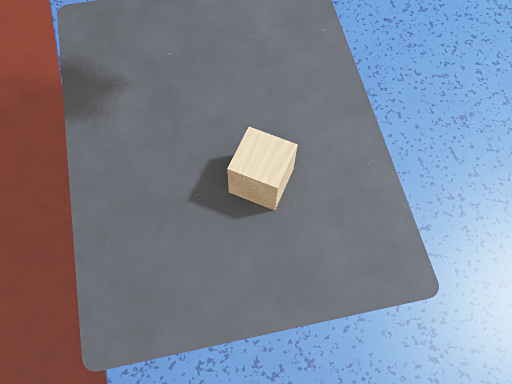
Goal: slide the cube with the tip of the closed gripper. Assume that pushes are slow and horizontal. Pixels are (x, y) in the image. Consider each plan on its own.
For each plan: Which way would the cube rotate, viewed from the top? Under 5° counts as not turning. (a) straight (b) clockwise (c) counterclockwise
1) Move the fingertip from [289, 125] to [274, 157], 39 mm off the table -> b
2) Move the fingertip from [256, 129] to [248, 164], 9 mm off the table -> c
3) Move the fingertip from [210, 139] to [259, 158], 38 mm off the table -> b
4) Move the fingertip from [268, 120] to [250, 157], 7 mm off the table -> c
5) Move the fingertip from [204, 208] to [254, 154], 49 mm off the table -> b
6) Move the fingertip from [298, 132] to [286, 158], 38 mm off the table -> b
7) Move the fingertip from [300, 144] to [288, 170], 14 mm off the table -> b
